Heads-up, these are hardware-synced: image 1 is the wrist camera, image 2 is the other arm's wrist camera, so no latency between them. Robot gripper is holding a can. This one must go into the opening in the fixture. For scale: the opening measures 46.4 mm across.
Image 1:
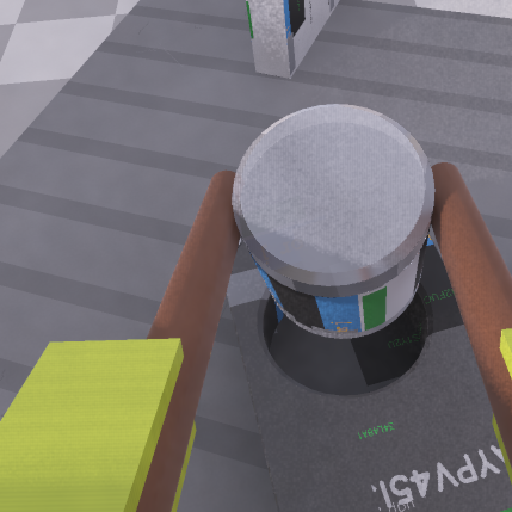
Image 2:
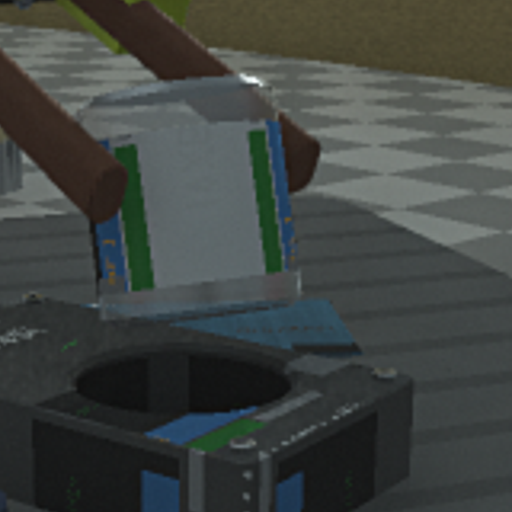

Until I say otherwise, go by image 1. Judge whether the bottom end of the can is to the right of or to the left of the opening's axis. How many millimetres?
0 mm
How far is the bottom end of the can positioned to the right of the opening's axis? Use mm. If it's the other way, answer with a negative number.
0
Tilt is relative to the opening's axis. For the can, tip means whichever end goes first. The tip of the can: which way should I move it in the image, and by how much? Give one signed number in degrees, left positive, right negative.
3°
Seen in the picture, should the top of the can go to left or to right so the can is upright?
right
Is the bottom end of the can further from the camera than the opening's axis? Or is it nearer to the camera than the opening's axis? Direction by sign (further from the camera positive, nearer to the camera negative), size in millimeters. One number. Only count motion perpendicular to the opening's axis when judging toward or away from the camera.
7
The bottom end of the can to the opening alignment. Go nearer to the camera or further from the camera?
Nearer
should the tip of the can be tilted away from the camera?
no
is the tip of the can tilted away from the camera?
yes
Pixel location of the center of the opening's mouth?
[344, 315]
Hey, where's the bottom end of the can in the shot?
[343, 263]
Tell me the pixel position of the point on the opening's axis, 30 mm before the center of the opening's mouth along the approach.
[343, 249]
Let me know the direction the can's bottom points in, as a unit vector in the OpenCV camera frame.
[0.09, 0.41, 0.91]
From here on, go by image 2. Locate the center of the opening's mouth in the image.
[182, 376]
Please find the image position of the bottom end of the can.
[203, 316]
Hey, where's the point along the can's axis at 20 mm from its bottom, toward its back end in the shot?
[190, 220]
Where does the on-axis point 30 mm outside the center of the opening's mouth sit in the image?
[183, 238]
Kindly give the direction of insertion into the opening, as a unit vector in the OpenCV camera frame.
[0.00, 0.96, 0.28]
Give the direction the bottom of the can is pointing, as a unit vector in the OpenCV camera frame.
[0.13, 0.99, 0.03]
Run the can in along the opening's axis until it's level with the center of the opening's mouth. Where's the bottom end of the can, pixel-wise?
[202, 384]
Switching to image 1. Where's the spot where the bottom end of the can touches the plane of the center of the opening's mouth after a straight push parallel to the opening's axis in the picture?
[343, 294]
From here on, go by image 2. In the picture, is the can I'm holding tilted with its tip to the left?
No
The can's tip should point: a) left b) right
a
